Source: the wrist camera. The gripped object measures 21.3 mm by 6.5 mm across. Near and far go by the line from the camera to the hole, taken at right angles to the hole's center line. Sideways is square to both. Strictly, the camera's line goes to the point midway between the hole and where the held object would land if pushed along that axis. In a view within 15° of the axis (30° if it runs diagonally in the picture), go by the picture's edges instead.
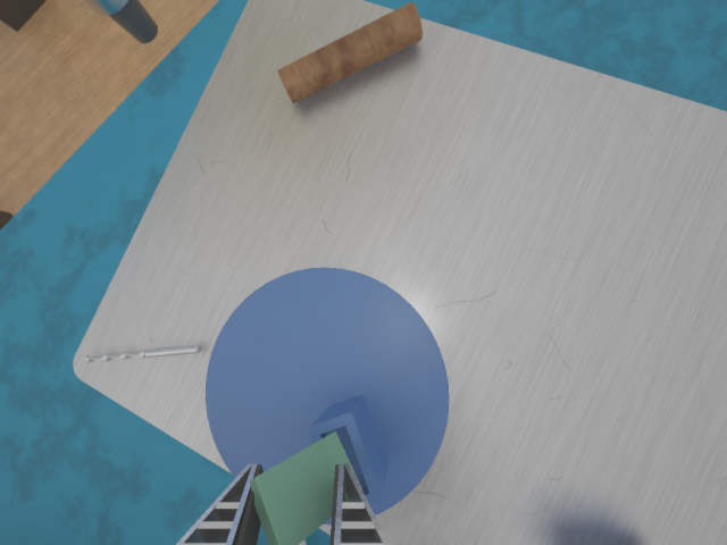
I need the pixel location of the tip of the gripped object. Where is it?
x=344, y=461
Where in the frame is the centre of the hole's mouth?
x=344, y=463
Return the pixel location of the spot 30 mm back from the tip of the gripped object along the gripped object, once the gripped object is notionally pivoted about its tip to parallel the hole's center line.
x=323, y=508
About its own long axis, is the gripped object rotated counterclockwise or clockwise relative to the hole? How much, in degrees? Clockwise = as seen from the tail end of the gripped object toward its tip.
Counterclockwise, 12 degrees
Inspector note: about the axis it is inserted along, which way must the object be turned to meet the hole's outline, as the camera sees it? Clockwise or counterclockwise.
clockwise
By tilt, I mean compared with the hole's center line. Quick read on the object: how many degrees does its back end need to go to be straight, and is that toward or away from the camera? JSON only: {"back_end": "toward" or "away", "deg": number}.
{"back_end": "toward", "deg": 21}
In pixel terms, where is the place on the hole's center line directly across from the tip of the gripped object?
x=342, y=467
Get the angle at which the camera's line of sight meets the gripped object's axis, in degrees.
51 degrees
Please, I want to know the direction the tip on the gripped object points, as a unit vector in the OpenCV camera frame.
[0.63, -0.05, 0.78]
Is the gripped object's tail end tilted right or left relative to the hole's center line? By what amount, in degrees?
Left, 24 degrees
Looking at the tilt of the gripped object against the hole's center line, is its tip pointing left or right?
Right
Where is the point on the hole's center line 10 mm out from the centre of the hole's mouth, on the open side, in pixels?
x=338, y=476
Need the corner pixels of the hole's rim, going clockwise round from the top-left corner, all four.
x=320, y=434, x=345, y=425, x=369, y=493, x=342, y=502
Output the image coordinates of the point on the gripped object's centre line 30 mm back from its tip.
x=276, y=508
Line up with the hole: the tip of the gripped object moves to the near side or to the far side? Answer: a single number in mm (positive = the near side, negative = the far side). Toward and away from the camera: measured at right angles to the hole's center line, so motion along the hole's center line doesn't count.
-2
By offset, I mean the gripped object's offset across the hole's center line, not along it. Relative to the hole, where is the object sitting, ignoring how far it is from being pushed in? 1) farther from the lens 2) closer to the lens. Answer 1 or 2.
2
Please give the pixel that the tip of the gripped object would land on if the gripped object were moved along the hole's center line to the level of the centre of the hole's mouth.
x=346, y=458
